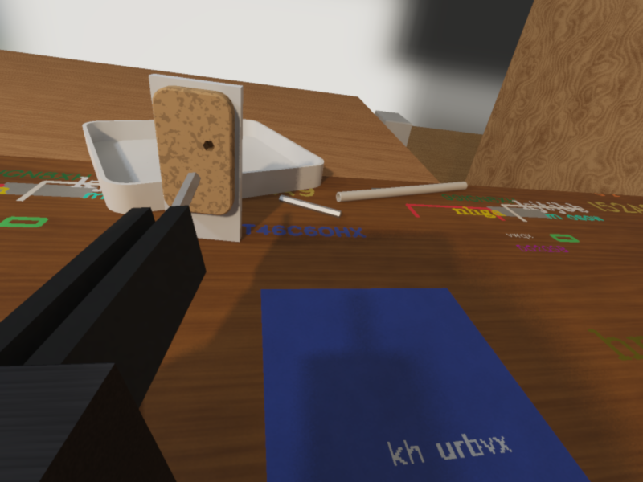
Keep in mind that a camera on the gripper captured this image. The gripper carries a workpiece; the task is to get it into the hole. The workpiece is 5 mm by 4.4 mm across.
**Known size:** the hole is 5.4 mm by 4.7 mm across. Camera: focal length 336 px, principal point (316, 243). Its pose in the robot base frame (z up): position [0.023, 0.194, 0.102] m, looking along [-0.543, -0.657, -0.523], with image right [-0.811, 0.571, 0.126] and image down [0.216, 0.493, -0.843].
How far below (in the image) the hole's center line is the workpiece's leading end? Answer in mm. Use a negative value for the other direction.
-0.1
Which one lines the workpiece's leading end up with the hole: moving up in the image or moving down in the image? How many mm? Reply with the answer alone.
0.1 mm down
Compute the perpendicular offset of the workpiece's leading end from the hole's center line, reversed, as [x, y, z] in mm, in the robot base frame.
[4.2, -2.8, -0.8]
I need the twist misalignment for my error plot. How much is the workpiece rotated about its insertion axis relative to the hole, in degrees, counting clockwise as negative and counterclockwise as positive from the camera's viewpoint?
10°
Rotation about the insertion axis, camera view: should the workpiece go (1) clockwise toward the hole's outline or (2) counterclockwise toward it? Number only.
1
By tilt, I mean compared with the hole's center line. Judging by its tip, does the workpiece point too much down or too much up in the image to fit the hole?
up
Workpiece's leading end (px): (193, 177)
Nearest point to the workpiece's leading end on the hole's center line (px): (179, 178)
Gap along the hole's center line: 39.8 mm
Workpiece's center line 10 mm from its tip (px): (187, 191)
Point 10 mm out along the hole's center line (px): (202, 152)
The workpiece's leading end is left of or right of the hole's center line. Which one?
Right
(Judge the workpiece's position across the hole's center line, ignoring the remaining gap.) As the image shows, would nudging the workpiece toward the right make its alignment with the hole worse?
Yes
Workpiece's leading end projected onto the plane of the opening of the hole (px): (220, 145)
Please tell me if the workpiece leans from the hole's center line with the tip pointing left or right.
Left
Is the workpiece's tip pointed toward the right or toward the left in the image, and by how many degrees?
Toward the left, 4°
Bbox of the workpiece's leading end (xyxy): [186, 171, 200, 183]
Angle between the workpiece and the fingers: 8°
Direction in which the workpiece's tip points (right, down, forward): [-0.08, -0.61, 0.79]
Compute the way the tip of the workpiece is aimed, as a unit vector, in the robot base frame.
[-0.50, -0.86, 0.09]
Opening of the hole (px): (208, 146)
